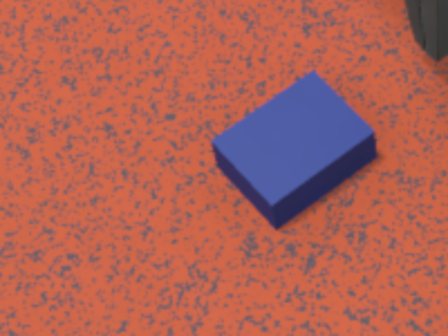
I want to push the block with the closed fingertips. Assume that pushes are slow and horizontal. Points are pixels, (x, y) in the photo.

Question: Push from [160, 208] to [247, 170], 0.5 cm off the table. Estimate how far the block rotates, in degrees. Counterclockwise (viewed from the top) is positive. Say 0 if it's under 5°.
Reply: 0
